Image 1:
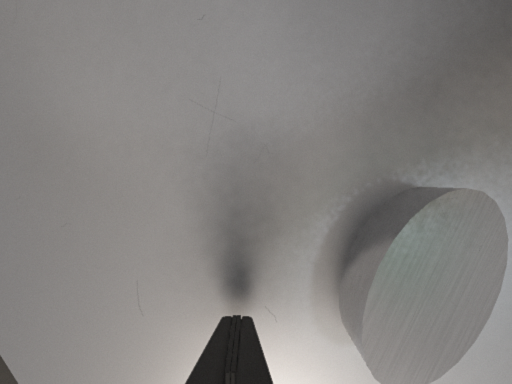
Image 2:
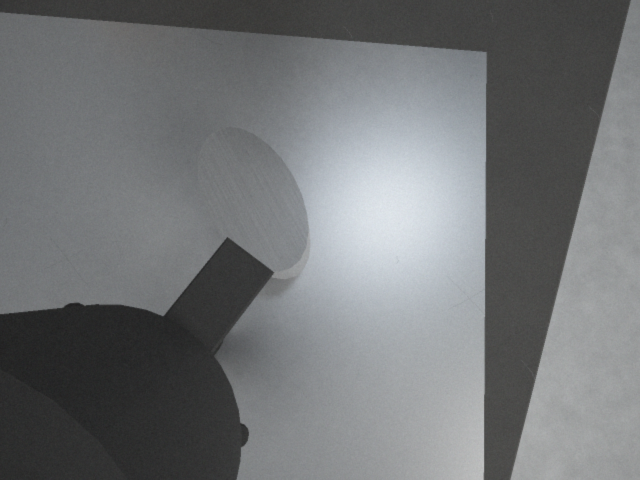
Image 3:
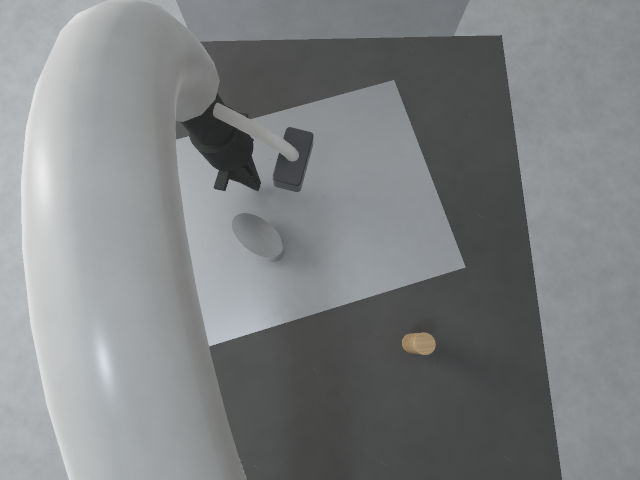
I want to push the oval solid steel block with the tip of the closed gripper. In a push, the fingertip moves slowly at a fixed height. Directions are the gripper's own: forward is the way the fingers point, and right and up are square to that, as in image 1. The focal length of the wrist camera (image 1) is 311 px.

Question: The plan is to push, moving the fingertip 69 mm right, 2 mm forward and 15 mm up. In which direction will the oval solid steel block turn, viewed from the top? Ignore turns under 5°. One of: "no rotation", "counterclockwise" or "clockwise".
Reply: counterclockwise

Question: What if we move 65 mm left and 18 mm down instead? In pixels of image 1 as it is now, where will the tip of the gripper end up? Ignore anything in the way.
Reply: (99, 357)
